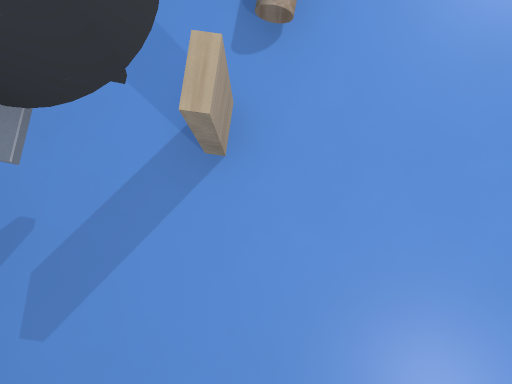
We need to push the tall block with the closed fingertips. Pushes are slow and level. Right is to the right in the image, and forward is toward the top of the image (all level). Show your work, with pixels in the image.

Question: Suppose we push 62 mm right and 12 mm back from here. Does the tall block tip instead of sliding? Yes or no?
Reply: Center of mass: (211, 105)
Path: (116, 78) to (237, 101)
The push is 71 mm up, and the edge of the base is 7 mm past the center of mass.
Tipping takes table friction over about 0.1, and most tables have more.
Answer: Yes
